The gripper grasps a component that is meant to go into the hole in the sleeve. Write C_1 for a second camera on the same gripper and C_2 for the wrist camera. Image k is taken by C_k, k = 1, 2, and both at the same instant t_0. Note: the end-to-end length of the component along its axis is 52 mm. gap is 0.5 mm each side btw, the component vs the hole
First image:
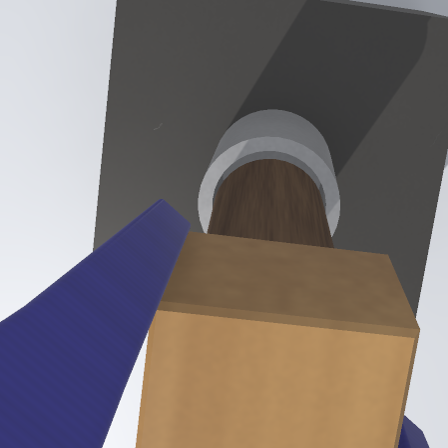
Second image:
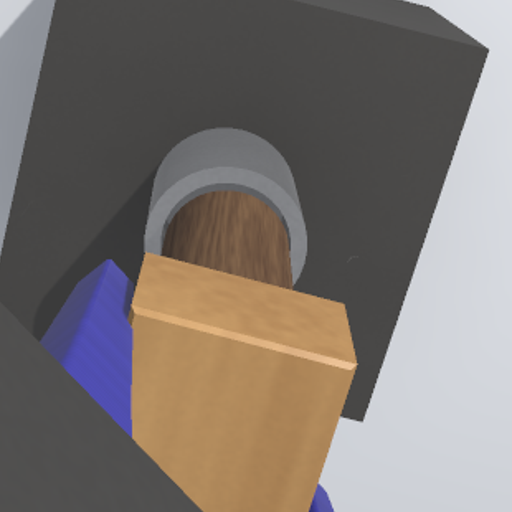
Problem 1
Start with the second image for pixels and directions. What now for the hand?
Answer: It's lined up and straight, so slide it straight in.

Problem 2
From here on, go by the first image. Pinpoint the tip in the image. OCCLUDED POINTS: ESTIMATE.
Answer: (268, 207)

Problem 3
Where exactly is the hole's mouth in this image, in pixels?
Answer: (269, 206)

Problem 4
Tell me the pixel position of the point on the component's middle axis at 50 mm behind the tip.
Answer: (269, 423)

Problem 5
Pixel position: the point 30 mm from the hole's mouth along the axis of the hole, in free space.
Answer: (260, 297)

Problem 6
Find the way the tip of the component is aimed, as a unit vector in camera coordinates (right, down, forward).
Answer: [-0.04, -0.17, 0.98]

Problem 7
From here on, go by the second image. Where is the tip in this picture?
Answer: (226, 245)

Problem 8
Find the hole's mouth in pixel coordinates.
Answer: (225, 244)

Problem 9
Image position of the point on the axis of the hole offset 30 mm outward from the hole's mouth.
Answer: (228, 339)

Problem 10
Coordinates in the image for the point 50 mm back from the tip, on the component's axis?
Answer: (215, 427)

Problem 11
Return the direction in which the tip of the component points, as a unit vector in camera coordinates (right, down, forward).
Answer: [0.09, -0.26, 0.96]

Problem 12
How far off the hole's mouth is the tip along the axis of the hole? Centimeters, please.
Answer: 0.04 cm

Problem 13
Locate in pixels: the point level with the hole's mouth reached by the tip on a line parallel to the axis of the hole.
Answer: (226, 244)

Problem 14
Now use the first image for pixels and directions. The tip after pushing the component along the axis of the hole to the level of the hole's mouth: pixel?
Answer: (268, 206)
